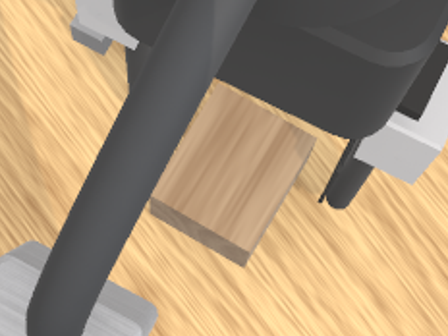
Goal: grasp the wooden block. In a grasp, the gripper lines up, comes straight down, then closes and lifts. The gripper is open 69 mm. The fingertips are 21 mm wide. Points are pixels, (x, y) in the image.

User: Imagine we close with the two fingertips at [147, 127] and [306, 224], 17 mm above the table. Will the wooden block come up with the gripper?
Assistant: Yes
